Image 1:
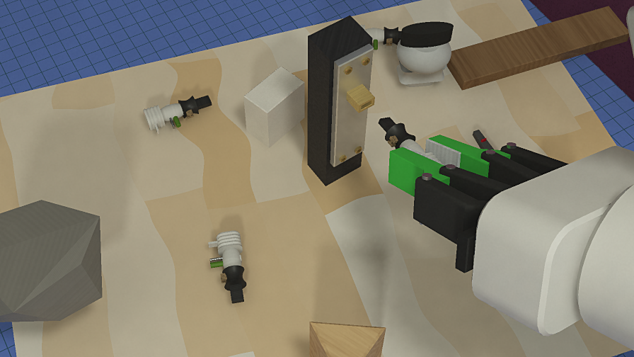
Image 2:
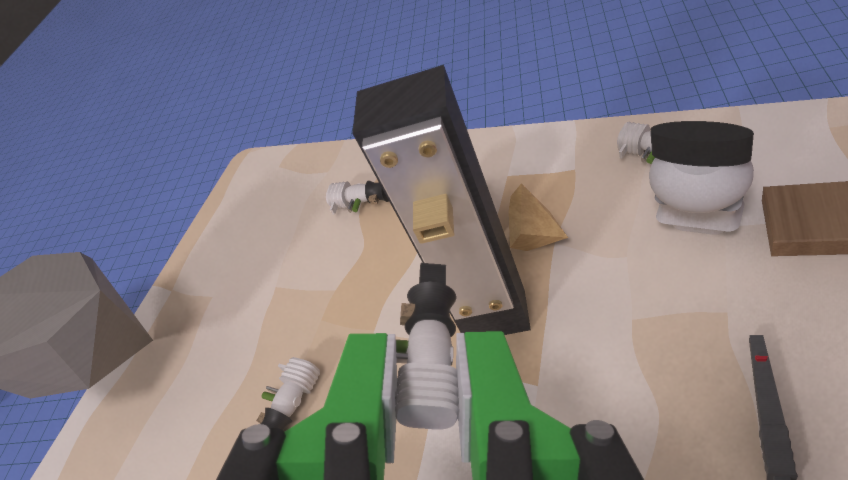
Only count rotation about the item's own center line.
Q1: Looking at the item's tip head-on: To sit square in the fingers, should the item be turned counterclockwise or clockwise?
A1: clockwise

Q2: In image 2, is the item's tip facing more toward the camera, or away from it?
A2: away

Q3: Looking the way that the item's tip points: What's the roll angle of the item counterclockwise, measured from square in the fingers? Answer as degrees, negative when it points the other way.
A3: -5
